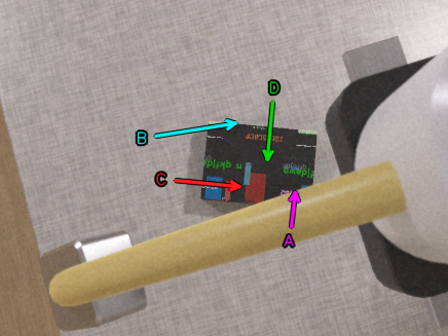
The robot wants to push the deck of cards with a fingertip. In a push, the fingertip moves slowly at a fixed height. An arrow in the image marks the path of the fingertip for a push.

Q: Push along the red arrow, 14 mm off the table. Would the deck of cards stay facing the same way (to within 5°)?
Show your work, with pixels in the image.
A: The push goes from (175, 180) to (239, 186).
In the image, it goes mostly right.
The center of mass is at (258, 166).
The push's line passes below the center of mass.
Pushing right, below the center of mass, turns it counterclockwise.
Answer: No
